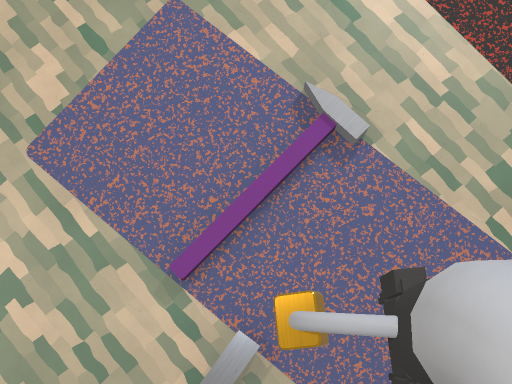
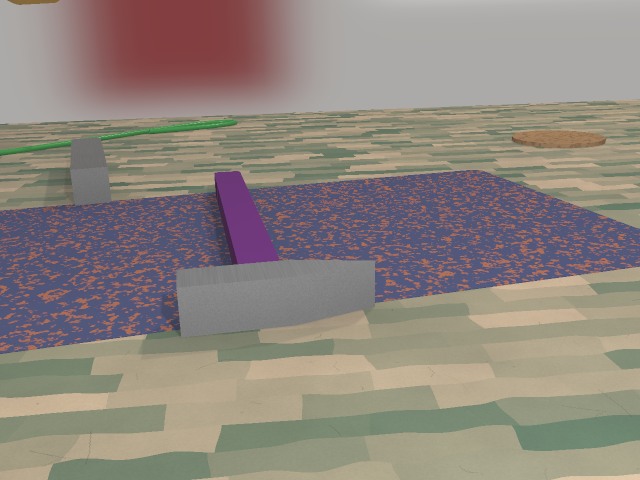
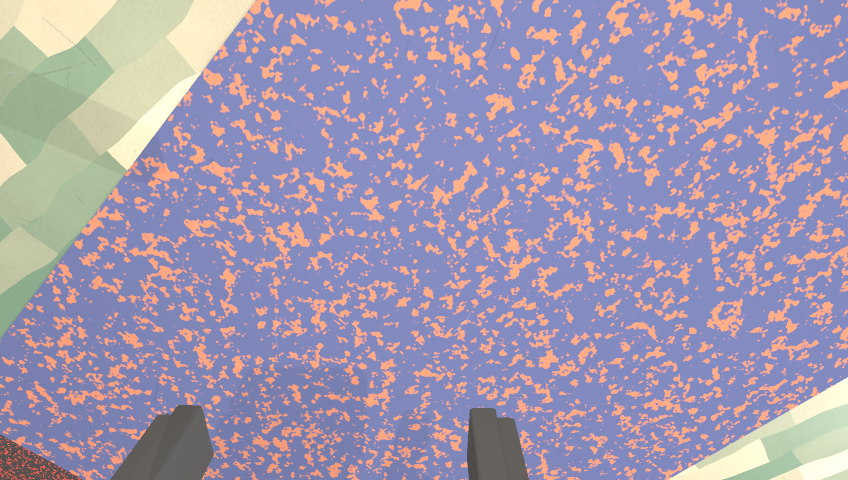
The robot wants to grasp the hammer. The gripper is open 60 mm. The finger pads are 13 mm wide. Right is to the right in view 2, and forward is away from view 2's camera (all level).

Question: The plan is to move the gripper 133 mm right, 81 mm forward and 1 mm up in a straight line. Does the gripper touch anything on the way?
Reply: No
